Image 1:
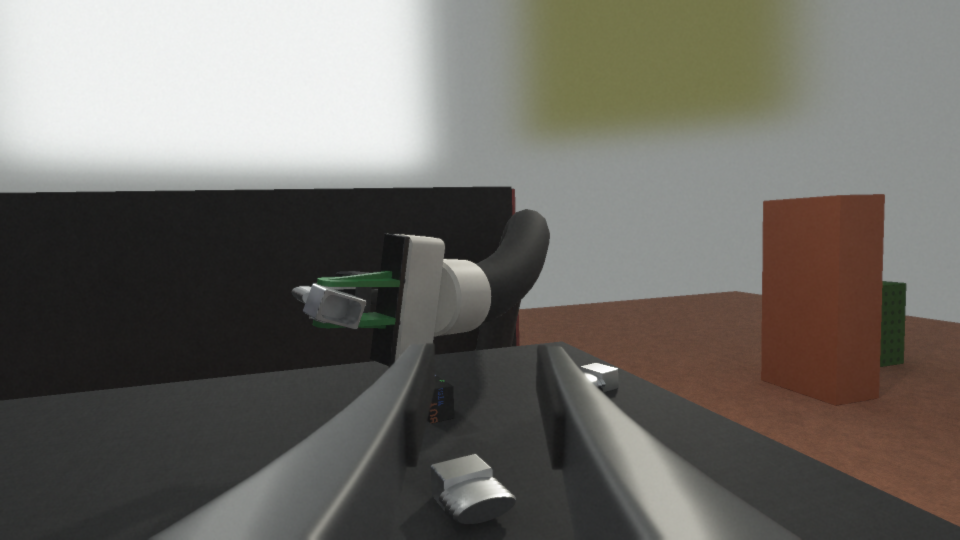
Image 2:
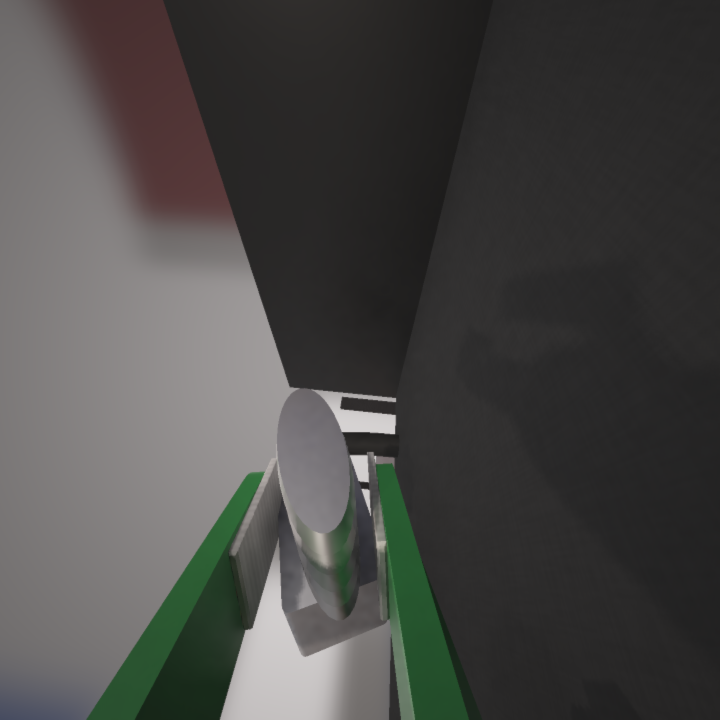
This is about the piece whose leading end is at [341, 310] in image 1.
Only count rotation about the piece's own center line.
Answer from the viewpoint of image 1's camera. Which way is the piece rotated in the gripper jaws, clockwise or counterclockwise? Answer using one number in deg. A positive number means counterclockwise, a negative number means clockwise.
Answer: -14

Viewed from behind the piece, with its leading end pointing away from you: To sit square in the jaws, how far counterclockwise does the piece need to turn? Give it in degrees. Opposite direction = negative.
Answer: -14

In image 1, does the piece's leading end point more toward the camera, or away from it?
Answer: Toward

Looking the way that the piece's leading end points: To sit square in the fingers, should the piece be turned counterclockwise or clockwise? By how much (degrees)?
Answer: Clockwise, 14 deg
